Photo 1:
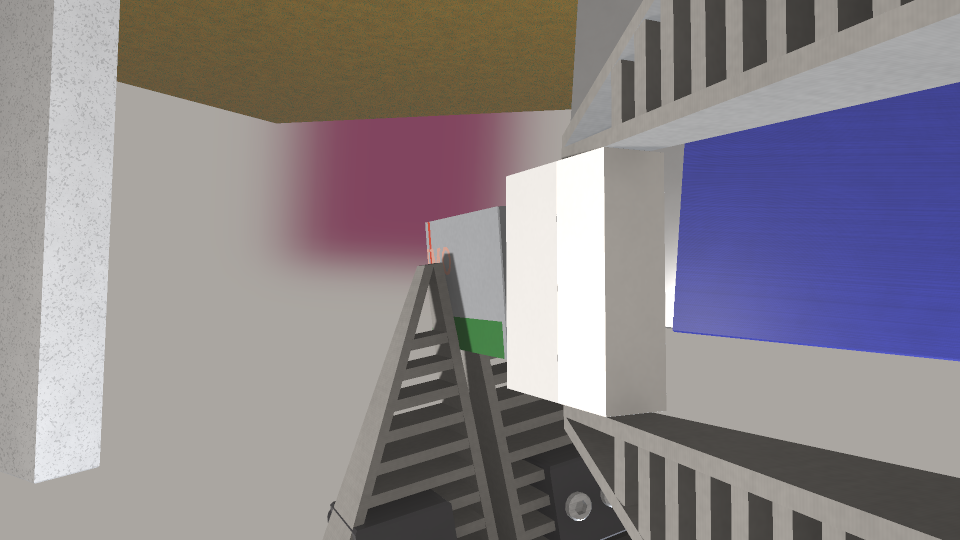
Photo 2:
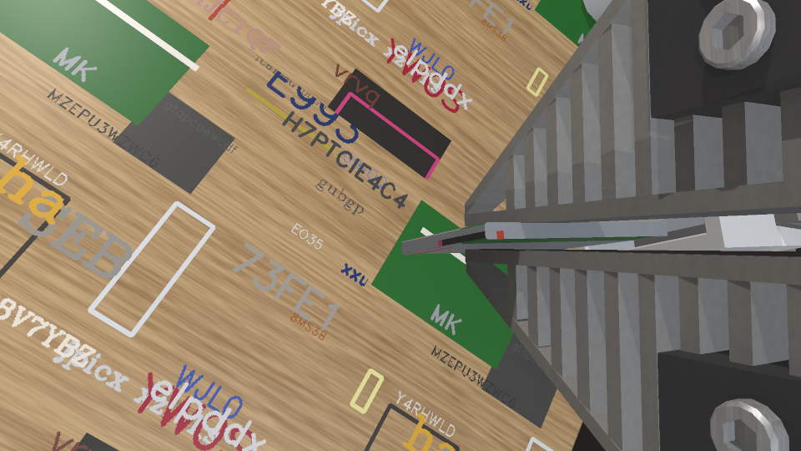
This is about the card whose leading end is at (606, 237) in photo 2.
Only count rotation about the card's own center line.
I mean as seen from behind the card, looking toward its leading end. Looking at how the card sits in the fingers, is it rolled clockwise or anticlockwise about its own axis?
anticlockwise
